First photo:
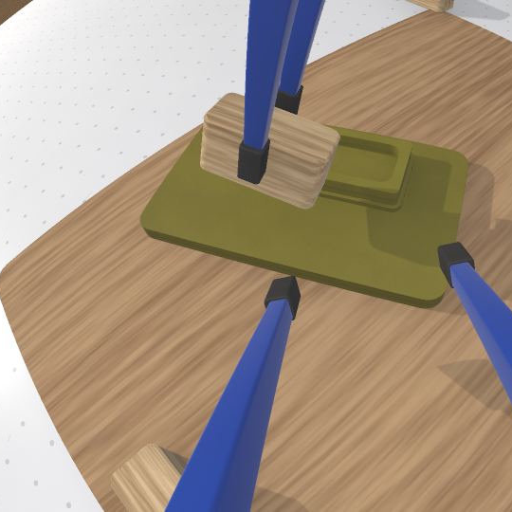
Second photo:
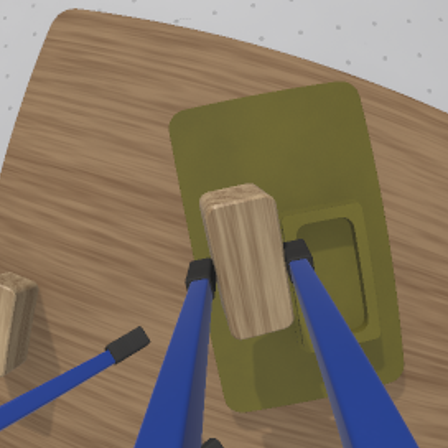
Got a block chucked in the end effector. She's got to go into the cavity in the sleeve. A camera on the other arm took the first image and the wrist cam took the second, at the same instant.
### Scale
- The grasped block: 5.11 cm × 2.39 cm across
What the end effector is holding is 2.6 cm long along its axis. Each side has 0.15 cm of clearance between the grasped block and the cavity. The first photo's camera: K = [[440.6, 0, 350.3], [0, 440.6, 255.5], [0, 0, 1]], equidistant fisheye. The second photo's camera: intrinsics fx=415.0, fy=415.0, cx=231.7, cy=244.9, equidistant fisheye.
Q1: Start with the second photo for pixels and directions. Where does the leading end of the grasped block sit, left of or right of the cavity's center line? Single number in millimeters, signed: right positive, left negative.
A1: -41.7
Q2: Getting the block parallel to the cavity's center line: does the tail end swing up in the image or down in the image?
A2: up
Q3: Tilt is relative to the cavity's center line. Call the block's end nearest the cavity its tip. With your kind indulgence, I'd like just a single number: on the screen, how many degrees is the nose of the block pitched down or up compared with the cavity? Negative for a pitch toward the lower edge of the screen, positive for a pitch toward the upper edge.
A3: +13°
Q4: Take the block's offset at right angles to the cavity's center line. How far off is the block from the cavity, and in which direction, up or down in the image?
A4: 15.1 mm up
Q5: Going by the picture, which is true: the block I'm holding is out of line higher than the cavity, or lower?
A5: higher
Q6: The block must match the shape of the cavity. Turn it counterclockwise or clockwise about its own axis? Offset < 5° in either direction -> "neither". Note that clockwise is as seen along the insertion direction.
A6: neither
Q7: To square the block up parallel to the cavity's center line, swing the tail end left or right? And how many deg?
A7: 12° left
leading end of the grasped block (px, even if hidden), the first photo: (262, 172)
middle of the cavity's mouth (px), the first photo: (342, 153)
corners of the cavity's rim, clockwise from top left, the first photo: (300, 128), (401, 146), (389, 184), (281, 162)
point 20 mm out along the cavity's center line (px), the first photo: (341, 122)
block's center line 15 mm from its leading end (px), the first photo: (268, 145)
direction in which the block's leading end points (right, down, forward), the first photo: [-0.29, 0.60, 0.75]
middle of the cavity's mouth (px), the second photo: (333, 279)
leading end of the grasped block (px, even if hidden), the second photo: (239, 249)
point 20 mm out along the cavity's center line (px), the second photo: (342, 287)
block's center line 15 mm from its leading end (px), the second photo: (247, 261)
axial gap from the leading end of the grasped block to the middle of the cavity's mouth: 18.2 mm
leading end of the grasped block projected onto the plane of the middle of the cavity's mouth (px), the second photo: (241, 245)
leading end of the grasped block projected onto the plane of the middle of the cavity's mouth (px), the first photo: (269, 200)
